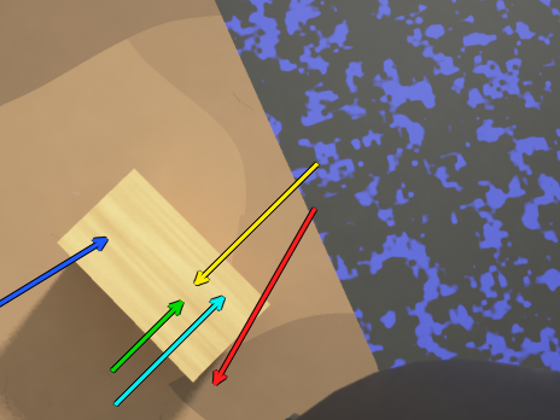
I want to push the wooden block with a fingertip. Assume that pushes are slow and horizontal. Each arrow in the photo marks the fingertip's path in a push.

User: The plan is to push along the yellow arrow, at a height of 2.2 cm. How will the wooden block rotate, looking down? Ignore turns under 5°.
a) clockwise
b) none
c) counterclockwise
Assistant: a
